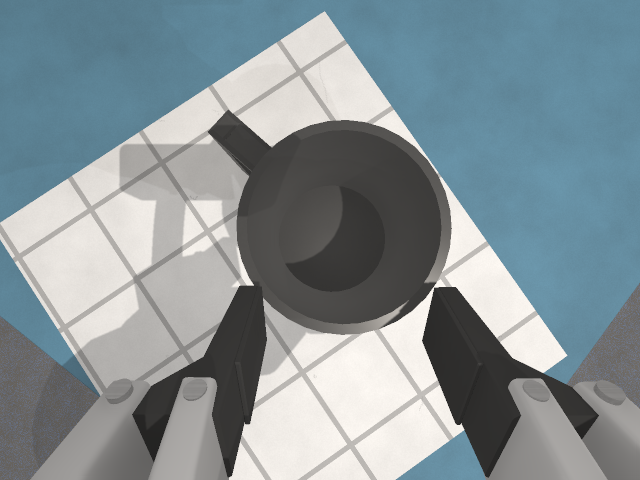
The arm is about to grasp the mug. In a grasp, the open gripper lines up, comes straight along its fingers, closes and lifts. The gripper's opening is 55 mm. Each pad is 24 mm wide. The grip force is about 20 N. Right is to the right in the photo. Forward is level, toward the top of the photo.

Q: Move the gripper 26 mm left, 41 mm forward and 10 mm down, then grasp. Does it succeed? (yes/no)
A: yes

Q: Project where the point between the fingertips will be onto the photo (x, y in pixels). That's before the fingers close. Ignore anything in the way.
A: (274, 198)

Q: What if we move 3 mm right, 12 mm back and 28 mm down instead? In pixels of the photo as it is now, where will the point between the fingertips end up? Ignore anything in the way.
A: (347, 330)

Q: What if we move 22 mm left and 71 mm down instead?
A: (296, 289)

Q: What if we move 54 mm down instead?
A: (336, 293)

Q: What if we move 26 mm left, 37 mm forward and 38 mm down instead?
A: (283, 219)

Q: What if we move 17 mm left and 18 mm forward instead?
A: (296, 261)

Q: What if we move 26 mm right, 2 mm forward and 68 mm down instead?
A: (380, 286)

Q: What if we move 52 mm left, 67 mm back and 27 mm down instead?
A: (216, 463)

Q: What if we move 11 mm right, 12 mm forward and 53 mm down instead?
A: (357, 270)
